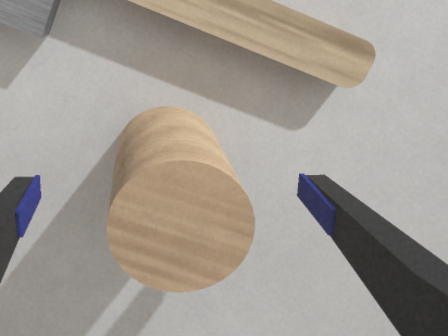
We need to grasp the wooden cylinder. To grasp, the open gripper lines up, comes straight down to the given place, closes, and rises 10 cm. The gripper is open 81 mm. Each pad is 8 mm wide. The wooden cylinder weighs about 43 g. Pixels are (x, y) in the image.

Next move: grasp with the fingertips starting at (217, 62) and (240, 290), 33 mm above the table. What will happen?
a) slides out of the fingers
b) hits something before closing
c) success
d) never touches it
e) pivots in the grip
a
